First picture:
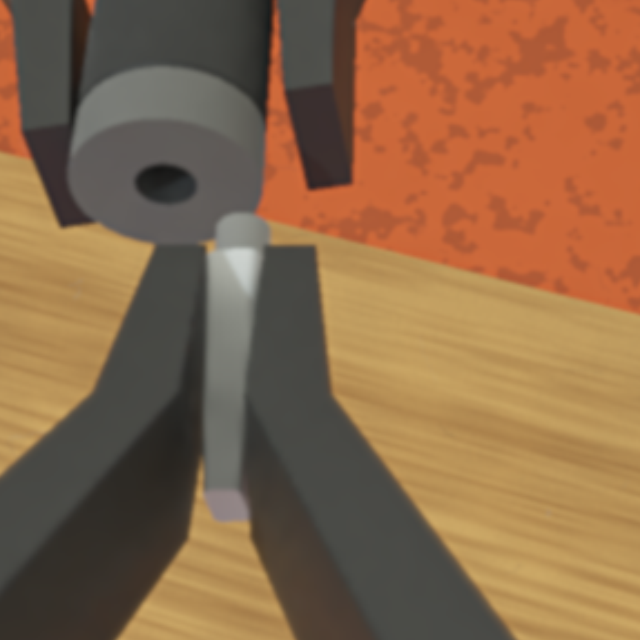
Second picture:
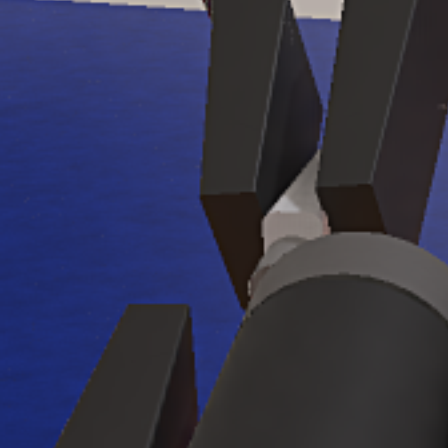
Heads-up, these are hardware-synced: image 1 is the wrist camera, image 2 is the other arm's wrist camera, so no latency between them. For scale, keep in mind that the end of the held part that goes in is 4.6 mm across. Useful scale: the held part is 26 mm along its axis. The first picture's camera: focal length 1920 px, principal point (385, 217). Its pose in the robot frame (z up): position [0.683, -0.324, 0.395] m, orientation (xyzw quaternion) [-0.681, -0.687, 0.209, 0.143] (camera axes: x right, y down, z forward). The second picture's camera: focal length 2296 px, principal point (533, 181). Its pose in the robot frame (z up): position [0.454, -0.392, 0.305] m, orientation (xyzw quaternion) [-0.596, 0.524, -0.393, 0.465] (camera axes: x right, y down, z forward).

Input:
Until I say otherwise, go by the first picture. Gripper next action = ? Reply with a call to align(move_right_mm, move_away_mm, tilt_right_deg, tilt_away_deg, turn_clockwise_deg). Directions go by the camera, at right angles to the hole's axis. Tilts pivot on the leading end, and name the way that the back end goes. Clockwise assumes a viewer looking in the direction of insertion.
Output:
align(-6.9, 2.0, -1, -5, 0)
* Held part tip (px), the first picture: (243, 227)
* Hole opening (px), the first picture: (165, 184)
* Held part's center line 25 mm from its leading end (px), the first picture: (227, 495)
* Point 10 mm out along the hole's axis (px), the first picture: (156, 275)
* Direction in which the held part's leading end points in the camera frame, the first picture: [0.01, -0.82, 0.57]
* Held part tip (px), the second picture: (279, 292)
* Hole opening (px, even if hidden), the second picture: (366, 339)
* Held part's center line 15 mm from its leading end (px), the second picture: (320, 214)
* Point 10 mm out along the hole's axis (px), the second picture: (388, 271)
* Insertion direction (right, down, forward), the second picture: [-0.10, 0.44, -0.89]
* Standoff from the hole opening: 5.7 mm
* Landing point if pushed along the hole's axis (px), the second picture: (263, 332)
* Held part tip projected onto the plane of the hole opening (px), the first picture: (247, 176)
